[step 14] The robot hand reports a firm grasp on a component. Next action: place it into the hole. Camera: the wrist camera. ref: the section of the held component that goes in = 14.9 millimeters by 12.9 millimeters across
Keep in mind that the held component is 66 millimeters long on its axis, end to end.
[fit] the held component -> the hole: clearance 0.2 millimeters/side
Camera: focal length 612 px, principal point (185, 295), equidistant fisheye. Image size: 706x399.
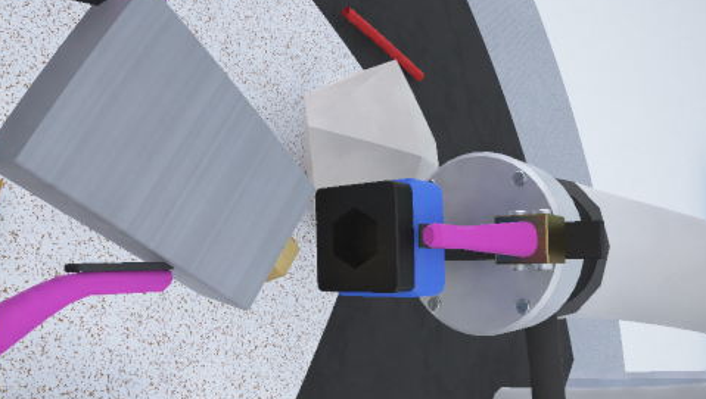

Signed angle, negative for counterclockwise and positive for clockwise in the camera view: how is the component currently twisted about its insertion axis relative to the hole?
12°
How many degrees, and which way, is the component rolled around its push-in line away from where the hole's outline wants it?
12° clockwise.
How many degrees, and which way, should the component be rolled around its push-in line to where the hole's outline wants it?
12° counterclockwise.
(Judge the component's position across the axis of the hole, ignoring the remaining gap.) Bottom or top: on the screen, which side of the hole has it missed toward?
bottom
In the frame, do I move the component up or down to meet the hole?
up
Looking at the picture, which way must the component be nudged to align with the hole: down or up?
Up
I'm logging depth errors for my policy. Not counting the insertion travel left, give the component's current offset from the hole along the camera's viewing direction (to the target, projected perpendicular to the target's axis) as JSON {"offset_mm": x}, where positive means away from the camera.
{"offset_mm": 10.0}
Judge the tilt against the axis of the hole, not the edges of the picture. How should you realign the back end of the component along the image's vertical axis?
Tilt it down
